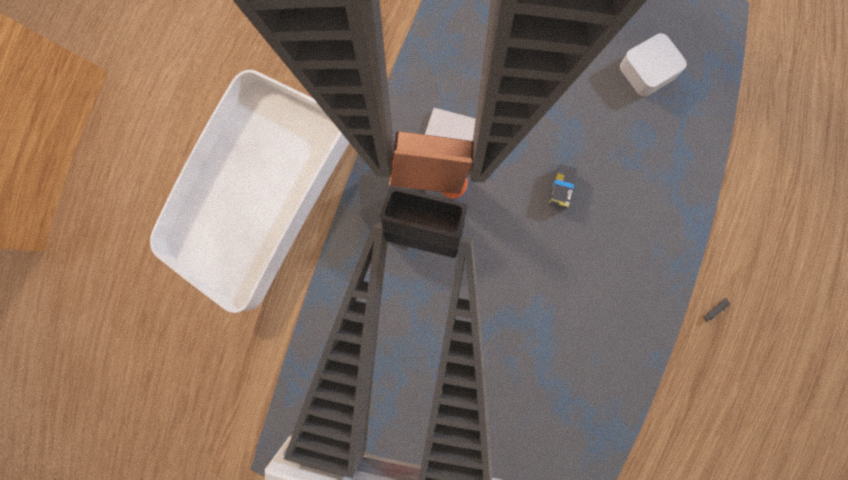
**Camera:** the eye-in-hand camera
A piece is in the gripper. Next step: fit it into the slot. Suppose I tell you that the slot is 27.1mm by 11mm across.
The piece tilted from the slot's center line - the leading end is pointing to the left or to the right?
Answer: Left
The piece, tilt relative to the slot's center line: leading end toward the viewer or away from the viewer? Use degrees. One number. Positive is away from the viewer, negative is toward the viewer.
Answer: -1
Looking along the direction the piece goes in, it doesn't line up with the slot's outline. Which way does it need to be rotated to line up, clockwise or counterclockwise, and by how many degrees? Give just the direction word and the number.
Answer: clockwise 11
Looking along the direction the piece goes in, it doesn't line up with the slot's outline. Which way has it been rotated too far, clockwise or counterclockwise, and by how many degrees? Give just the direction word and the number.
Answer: counterclockwise 11
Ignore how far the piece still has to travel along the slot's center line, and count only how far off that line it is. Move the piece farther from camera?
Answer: No
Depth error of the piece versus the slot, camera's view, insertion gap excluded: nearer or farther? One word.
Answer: farther
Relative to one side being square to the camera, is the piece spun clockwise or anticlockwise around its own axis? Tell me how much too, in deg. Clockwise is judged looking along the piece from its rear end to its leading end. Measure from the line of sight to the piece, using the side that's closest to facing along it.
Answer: Anticlockwise, 9 deg
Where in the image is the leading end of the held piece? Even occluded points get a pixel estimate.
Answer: x=425, y=180
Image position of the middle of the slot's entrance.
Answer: x=423, y=211
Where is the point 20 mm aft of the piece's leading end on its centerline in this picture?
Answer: x=433, y=149
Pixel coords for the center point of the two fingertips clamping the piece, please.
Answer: x=431, y=162
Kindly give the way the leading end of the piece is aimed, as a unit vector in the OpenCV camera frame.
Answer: [-0.12, 0.37, 0.92]
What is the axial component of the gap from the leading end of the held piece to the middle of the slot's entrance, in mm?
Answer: 13.3 mm
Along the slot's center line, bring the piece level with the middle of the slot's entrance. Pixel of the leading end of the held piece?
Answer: x=425, y=197
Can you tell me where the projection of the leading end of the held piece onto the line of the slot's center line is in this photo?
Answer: x=423, y=195
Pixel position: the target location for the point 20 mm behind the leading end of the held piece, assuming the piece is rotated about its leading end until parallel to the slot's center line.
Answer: x=425, y=150
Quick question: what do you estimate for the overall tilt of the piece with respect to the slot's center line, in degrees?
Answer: 8 deg
